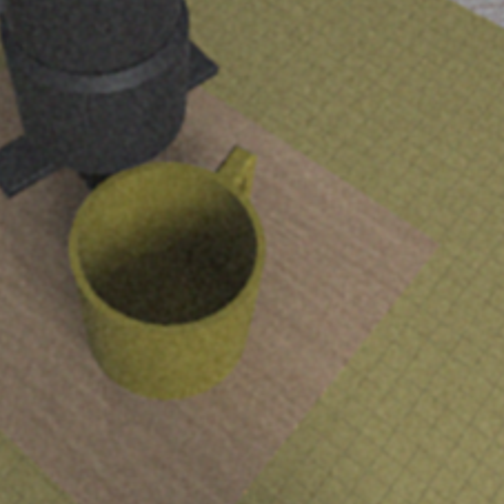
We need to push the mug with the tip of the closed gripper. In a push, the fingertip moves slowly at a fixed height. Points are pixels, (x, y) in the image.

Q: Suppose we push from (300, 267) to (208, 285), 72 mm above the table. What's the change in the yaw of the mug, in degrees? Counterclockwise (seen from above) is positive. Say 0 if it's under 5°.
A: -25
